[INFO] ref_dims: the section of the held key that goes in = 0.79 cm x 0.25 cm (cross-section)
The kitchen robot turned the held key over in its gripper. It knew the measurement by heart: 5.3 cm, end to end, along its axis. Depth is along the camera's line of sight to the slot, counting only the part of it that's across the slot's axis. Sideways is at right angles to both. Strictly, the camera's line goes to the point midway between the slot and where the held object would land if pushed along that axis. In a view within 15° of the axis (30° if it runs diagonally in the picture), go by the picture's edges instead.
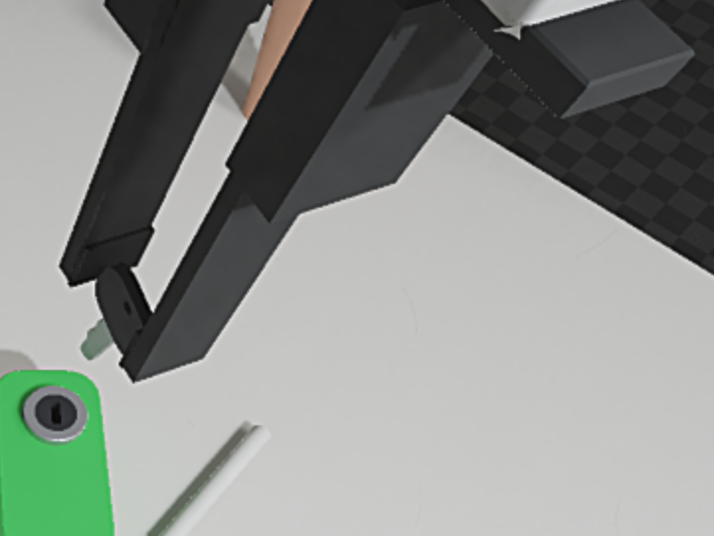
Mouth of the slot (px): (55, 412)
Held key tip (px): (85, 350)
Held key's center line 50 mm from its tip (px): (135, 303)
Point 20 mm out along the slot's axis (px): (68, 379)
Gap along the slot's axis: 32 mm
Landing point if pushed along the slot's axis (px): (63, 405)
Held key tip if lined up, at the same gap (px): (76, 357)

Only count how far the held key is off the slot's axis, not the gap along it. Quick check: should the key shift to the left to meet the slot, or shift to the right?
It should shift to the left.

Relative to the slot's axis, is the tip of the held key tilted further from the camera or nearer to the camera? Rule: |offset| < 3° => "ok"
Further

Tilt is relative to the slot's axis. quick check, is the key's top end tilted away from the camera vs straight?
no

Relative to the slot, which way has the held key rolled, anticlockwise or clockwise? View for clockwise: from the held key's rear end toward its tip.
Anticlockwise

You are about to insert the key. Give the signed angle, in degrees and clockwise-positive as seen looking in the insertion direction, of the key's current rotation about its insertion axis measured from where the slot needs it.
-23°

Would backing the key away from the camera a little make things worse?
Yes

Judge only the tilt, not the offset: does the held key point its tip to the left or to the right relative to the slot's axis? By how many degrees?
Left, 8°

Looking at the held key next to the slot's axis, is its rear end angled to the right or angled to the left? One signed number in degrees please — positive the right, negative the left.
8
